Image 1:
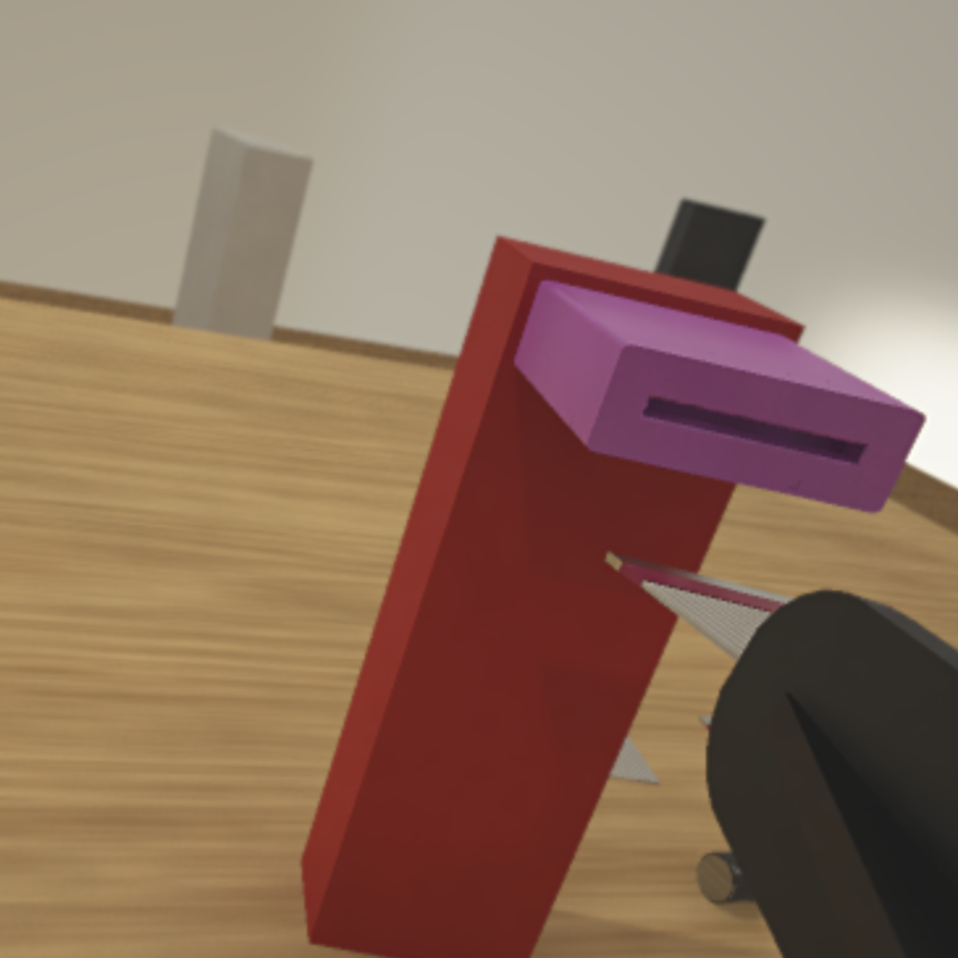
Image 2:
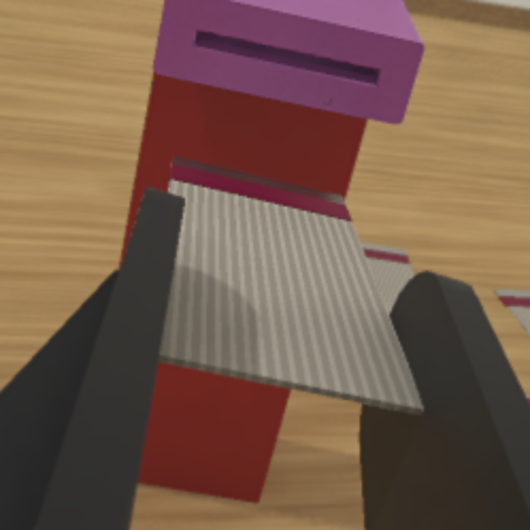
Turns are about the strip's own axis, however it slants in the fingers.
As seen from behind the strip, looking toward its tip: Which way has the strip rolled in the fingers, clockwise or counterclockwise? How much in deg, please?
Counterclockwise, 3.4 degrees

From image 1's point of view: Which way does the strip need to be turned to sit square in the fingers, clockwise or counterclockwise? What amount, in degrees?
Clockwise, 3.4 degrees

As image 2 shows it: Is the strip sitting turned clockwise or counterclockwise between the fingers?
Counterclockwise
